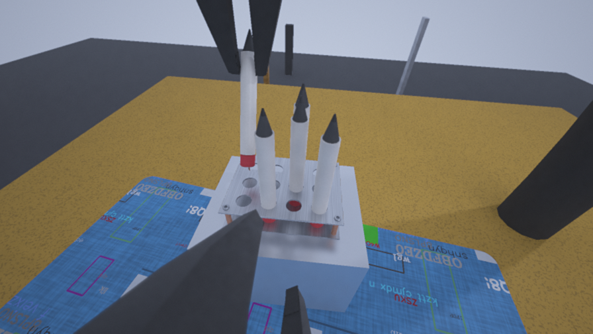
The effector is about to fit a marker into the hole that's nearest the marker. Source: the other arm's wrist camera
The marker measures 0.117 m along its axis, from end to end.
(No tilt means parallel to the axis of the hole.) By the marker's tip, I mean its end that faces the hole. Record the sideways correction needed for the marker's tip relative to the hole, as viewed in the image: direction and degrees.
Right, 8°
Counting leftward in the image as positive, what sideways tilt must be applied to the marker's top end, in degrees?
8°
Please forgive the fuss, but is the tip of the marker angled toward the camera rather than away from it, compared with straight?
Yes
